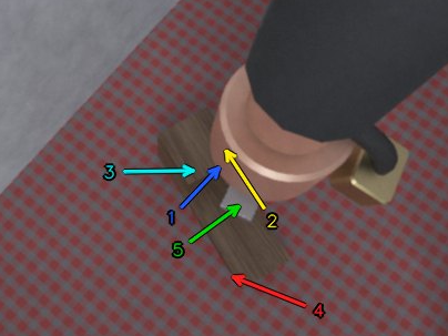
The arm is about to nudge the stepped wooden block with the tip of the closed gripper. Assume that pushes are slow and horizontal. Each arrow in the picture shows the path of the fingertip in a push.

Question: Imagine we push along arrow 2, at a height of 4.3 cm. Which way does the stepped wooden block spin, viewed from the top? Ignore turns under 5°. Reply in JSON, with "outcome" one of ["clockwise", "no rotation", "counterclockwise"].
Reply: {"outcome": "counterclockwise"}
